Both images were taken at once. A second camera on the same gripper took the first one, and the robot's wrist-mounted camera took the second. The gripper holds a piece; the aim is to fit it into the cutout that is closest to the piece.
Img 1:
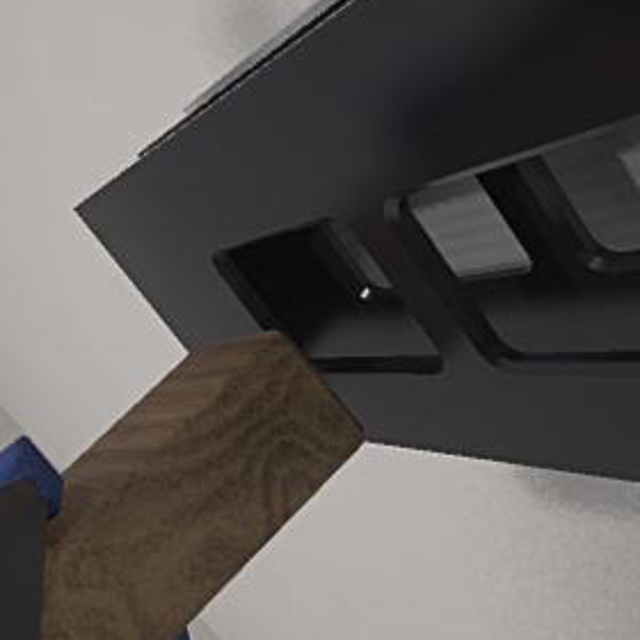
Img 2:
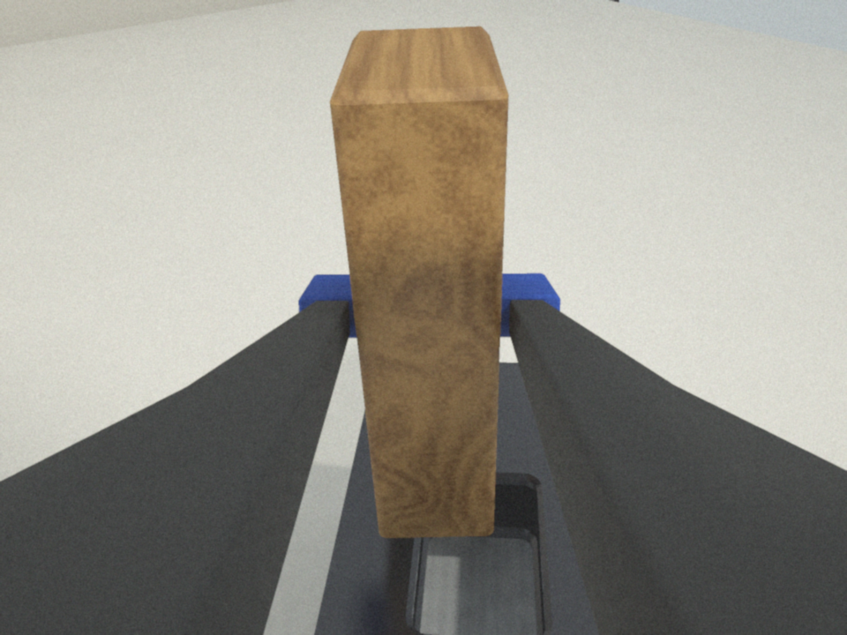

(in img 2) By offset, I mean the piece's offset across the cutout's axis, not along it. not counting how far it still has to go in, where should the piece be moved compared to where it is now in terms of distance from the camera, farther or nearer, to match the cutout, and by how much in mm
nearer, 12.1 mm
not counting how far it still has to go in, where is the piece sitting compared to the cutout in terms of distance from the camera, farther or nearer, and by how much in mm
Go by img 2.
farther, 12.1 mm
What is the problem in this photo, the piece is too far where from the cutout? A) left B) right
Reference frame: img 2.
A
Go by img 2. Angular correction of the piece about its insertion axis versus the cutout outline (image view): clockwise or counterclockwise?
clockwise
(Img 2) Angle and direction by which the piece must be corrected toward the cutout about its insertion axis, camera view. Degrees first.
5° clockwise
